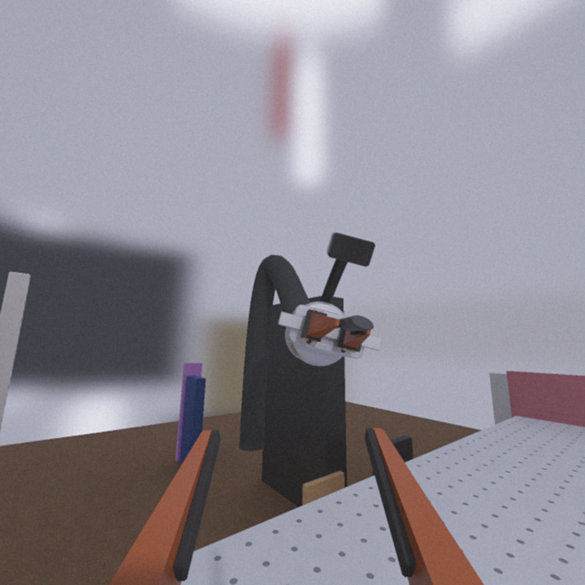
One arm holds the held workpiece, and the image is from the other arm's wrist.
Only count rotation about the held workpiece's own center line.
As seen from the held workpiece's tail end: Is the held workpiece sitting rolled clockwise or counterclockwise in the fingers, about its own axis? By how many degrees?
Counterclockwise, 8 degrees
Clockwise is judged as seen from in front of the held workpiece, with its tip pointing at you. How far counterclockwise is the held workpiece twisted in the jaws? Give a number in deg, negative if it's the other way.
-8
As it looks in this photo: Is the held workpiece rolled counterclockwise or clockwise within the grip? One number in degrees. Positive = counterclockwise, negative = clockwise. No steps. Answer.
-8
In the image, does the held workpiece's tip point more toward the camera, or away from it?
Toward
